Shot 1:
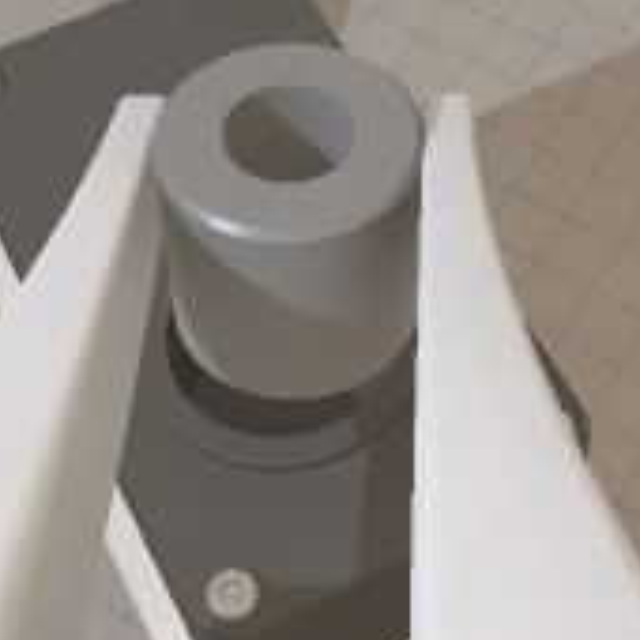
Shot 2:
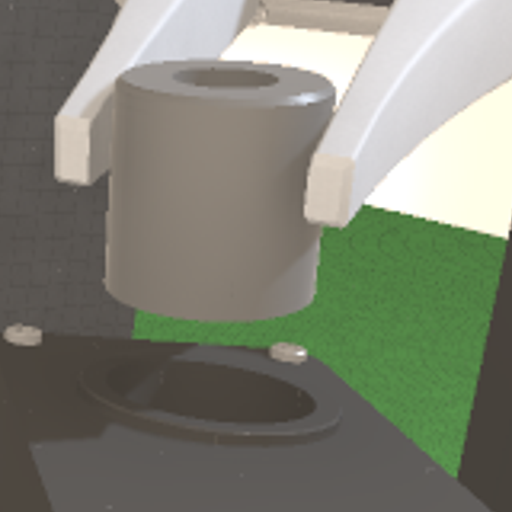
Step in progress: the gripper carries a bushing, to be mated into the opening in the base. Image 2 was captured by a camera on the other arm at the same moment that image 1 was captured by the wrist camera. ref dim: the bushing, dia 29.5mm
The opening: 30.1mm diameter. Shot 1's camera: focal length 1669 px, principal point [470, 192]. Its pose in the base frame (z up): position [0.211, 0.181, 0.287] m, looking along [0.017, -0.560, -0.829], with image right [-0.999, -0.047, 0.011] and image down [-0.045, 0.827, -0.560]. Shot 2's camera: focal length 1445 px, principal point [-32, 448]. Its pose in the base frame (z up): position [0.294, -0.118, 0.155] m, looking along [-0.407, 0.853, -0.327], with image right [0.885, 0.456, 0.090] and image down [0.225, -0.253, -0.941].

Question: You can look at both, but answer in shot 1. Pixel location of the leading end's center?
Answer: [297, 298]
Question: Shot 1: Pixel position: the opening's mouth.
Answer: [283, 331]
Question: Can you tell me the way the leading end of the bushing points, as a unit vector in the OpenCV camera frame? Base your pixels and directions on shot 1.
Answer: [-0.05, 0.66, 0.75]
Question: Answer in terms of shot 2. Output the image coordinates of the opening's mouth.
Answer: [209, 389]
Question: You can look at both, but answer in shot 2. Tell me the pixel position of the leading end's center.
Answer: [208, 286]
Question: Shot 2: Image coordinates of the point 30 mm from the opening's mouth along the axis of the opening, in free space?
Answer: [241, 179]
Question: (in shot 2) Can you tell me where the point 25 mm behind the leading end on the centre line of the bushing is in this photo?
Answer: [222, 110]
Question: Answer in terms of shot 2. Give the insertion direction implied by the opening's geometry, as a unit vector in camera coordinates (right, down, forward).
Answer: [-0.09, 0.94, 0.33]
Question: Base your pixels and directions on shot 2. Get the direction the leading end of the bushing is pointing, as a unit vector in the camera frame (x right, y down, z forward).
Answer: [-0.01, 0.91, 0.42]
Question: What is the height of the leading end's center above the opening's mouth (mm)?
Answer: 14.0 mm
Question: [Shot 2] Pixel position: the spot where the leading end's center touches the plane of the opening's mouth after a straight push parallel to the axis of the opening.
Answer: [194, 380]
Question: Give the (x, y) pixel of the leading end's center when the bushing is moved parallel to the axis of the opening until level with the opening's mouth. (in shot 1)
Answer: [305, 353]
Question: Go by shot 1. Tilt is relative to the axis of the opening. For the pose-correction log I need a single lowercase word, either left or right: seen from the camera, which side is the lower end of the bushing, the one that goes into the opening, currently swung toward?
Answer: left
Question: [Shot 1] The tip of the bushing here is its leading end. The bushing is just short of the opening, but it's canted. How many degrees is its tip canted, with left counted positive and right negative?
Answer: +3°
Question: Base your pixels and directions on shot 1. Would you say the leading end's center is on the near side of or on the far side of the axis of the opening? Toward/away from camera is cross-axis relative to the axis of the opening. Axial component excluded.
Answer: near side
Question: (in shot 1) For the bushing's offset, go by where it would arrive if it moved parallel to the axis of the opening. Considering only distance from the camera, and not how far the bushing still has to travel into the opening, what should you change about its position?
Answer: Move it farther from the camera
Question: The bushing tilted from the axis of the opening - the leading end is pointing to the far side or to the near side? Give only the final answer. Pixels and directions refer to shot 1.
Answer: near side
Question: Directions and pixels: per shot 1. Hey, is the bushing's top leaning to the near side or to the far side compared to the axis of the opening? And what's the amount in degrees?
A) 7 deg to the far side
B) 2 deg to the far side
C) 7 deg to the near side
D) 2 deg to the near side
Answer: A
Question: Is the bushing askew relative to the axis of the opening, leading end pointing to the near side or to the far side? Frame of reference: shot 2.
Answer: far side
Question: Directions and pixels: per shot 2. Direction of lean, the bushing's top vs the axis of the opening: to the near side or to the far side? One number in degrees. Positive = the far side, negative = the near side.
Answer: -7
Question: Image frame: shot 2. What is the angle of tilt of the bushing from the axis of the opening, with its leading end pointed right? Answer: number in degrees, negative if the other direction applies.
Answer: 4
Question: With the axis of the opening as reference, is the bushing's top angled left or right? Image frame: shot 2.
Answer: left
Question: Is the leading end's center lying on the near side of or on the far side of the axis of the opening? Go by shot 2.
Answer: far side
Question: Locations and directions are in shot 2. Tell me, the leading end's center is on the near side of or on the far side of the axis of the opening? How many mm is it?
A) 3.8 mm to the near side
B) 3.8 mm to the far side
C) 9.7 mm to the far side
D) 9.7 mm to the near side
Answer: B
